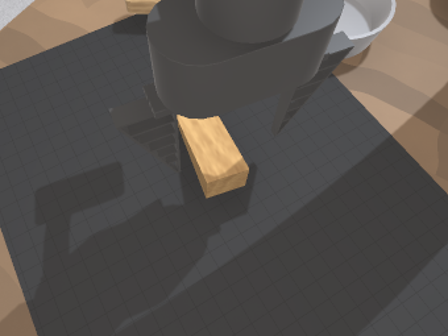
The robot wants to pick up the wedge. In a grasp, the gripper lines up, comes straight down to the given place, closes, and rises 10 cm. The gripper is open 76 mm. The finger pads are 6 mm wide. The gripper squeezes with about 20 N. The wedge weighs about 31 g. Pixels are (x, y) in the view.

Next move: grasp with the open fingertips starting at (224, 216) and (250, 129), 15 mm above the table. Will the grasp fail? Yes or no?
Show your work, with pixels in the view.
Way in: clear.
The fingers overlap it by 15 mm from their tips.
They meet a corner or a slope.
That's too steep for friction to hold.
Answer: Yes
